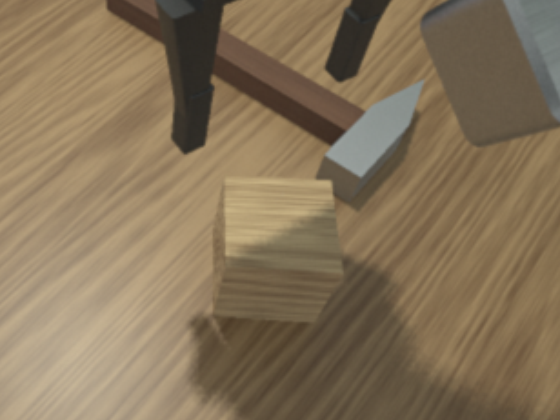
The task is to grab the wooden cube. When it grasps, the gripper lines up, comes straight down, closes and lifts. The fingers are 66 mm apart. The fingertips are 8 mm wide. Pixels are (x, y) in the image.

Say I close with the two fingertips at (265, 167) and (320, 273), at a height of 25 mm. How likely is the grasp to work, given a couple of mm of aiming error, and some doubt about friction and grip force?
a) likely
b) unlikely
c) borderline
b
